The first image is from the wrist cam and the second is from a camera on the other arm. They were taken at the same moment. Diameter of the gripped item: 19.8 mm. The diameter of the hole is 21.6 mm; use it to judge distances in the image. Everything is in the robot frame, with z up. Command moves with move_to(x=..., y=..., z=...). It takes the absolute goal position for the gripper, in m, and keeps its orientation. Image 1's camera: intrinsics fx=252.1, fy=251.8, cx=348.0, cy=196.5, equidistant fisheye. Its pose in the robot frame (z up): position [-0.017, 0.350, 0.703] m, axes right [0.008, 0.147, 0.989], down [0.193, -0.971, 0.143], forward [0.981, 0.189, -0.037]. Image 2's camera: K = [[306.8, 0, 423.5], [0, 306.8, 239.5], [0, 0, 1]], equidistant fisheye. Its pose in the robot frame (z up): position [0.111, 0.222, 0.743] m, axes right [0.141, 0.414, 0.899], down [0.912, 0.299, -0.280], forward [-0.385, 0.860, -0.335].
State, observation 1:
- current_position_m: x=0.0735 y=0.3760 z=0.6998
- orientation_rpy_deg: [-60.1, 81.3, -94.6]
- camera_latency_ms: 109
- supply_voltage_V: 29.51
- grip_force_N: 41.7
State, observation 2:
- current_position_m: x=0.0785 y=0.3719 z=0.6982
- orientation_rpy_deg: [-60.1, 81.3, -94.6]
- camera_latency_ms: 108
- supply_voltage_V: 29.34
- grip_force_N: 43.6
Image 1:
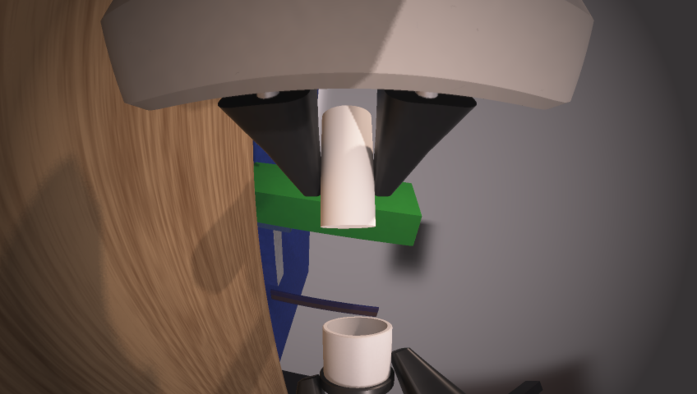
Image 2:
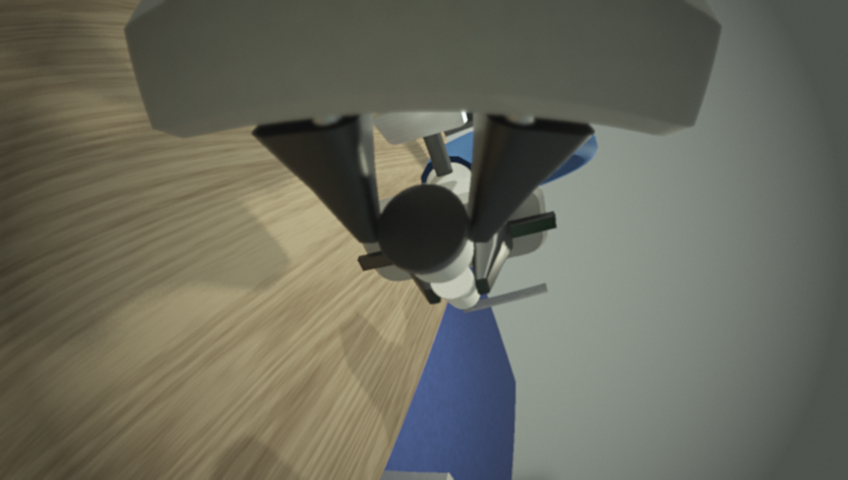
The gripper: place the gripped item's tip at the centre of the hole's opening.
move_to(x=0.0771, y=0.3367, z=0.7068)

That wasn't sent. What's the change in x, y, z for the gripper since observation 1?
x=0.0050 y=-0.0041 z=-0.0016

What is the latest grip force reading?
43.6 N
